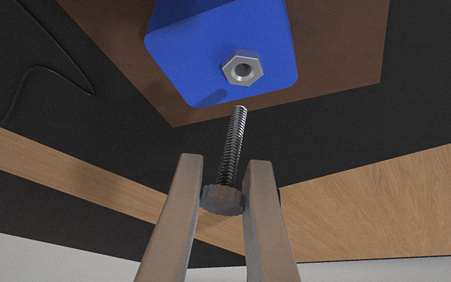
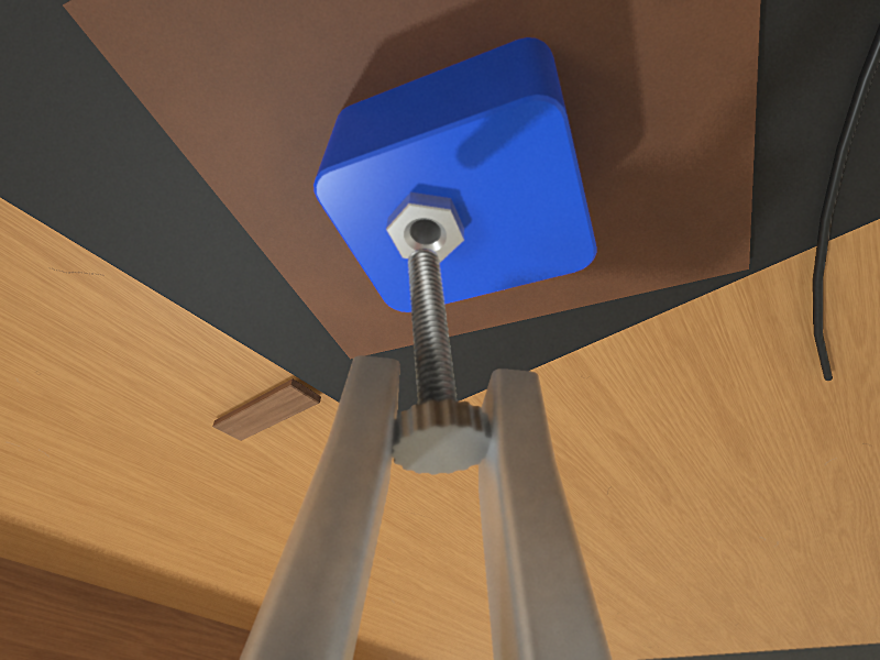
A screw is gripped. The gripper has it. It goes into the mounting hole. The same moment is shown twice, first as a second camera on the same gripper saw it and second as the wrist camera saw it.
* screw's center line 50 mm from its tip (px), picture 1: (221,201)

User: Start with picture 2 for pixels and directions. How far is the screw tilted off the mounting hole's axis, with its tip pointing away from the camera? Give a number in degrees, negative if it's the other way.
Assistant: -1

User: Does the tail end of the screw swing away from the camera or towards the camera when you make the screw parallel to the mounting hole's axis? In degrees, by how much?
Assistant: towards, 1°
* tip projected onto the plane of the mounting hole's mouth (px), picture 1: (240,83)
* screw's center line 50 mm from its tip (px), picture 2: (441,438)
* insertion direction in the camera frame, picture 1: [0.05, -0.84, 0.54]
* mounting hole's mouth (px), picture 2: (425,235)
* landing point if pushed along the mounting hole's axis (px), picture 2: (428,213)

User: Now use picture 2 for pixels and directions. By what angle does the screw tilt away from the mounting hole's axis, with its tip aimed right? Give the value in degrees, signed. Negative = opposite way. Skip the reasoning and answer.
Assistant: -8
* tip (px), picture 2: (423,259)
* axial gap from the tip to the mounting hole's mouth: 19.2 mm
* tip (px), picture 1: (239,109)

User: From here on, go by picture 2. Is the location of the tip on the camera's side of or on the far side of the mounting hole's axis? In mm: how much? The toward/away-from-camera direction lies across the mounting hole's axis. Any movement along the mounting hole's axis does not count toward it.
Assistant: camera's side, 7.7 mm

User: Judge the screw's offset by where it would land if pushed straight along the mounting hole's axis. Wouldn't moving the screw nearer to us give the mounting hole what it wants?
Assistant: No
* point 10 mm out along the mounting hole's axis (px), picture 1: (242,86)
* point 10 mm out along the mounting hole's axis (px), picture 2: (422,258)
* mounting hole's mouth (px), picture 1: (242,72)
